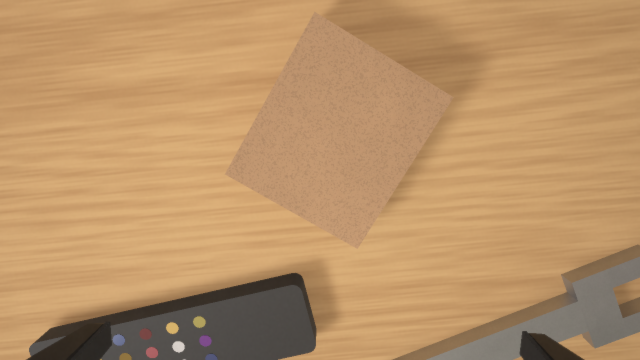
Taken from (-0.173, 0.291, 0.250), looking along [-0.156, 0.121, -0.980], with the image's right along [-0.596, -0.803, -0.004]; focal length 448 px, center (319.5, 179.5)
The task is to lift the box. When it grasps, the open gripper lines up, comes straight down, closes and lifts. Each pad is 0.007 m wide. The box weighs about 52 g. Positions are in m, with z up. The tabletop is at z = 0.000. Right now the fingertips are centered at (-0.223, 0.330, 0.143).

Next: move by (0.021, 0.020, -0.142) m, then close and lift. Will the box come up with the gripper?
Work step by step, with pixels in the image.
Open fingertips: (175, 193) and (362, 197)
Their height above the table: 0.002 m
Way in: a finger hits the box at (369, 204).
Answer: No.

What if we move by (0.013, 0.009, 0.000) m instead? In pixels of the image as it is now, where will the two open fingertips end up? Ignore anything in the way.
(52, 317) and (463, 326)

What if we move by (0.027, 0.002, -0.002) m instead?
(40, 255) and (456, 265)

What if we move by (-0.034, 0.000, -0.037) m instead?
(224, 348) and (526, 355)

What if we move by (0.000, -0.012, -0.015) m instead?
(165, 282) and (534, 291)

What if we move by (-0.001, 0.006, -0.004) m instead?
(104, 341) and (497, 350)
